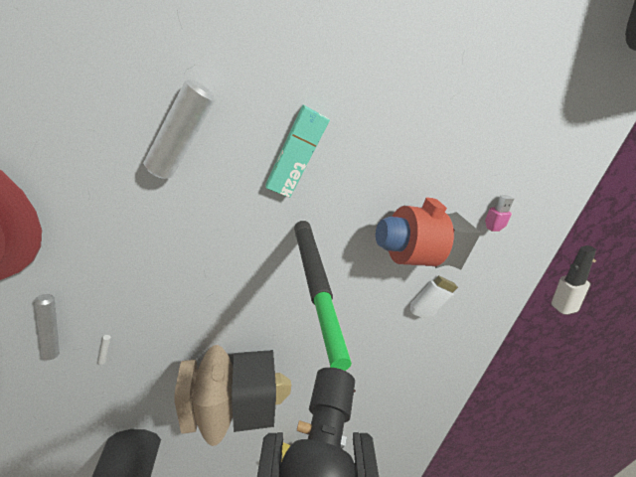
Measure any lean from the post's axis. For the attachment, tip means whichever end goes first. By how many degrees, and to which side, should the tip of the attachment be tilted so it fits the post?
24.1° to the left

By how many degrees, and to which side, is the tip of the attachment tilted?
24.1° to the right

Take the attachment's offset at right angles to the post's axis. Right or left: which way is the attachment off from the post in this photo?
It's off to the left.

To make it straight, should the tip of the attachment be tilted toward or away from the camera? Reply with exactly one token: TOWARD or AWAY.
AWAY

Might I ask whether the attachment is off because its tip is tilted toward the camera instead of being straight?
Yes
